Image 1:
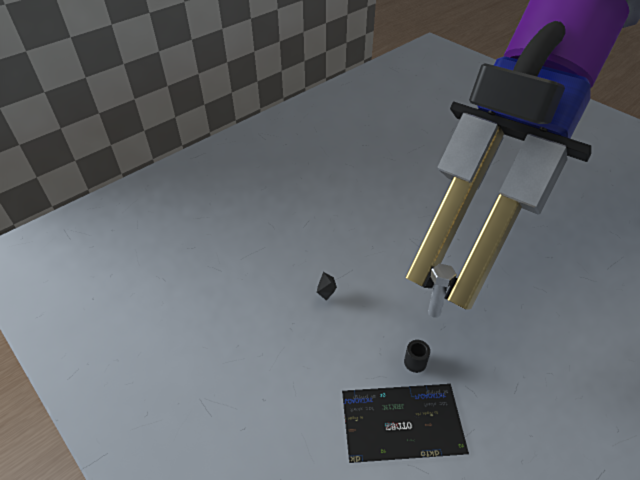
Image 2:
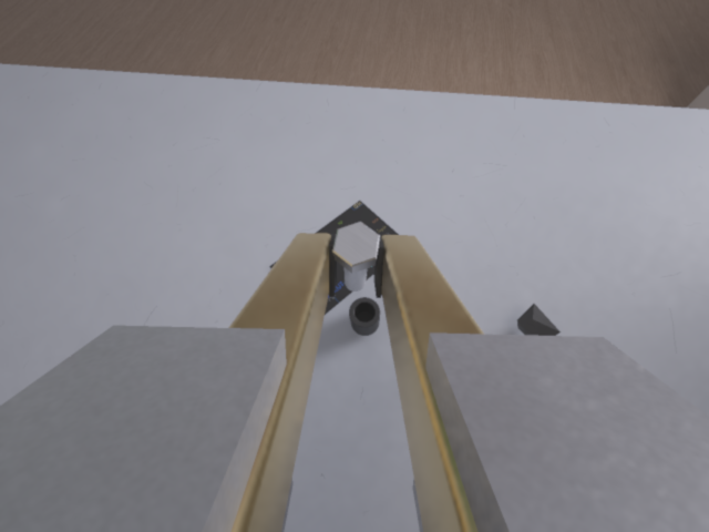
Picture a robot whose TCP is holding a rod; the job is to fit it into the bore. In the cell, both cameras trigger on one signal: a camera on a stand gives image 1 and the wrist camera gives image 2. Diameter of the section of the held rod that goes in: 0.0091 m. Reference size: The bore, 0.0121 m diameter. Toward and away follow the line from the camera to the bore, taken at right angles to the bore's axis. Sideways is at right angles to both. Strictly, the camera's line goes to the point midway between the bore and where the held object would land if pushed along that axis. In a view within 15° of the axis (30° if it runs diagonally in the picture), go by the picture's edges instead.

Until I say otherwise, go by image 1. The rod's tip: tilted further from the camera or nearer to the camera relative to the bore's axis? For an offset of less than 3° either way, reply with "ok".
nearer

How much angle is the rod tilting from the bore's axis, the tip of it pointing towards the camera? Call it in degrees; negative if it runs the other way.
+6
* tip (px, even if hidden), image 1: (434, 313)
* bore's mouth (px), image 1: (418, 349)
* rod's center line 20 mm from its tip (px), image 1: (438, 294)
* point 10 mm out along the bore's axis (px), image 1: (420, 342)
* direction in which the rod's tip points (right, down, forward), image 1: [-0.02, 0.77, 0.64]
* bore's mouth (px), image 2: (364, 311)
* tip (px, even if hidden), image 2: (355, 282)
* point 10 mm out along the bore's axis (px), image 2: (364, 306)
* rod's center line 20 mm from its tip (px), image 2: (355, 266)
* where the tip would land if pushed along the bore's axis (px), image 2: (358, 315)
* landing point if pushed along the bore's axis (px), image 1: (424, 349)
